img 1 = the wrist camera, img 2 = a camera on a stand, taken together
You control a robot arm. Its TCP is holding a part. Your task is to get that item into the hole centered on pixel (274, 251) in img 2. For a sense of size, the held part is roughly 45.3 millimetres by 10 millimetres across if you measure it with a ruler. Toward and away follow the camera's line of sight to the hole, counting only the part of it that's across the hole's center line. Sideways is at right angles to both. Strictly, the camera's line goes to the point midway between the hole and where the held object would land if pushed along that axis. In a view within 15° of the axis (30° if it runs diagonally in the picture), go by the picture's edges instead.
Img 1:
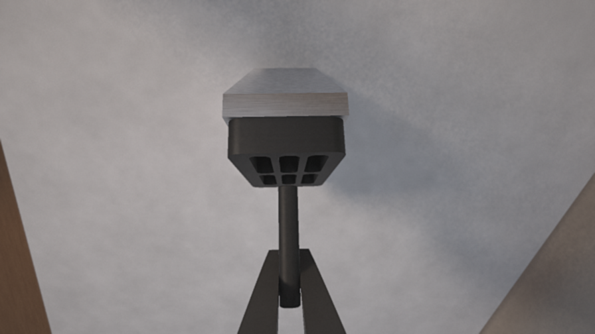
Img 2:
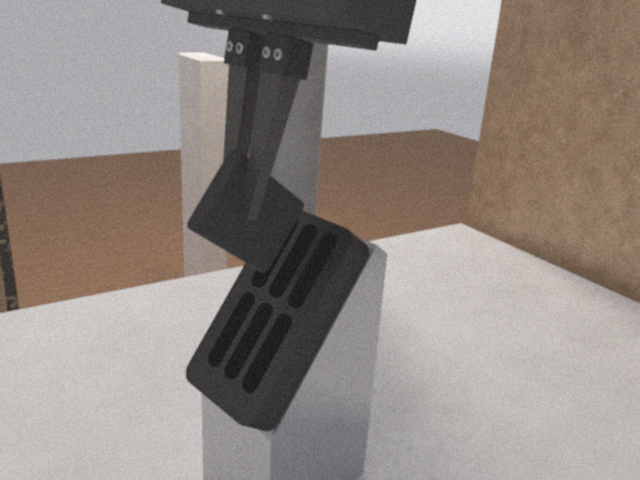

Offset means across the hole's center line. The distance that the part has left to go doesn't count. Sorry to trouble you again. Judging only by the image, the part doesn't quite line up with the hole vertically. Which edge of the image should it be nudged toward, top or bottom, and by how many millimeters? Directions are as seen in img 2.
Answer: Bottom, 9.3 mm

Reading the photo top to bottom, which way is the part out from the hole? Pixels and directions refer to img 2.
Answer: Toward the top

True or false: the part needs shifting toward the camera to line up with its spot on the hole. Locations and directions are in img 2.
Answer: False

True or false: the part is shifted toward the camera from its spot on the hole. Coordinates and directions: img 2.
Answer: True

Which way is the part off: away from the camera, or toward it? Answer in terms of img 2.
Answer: toward
